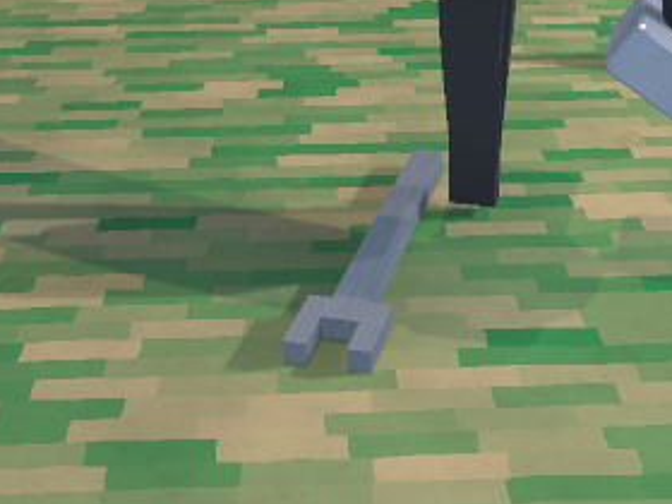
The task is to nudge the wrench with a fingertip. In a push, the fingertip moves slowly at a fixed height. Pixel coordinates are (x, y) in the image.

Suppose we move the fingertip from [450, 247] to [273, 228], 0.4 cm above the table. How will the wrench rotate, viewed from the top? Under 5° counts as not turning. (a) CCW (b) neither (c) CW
a
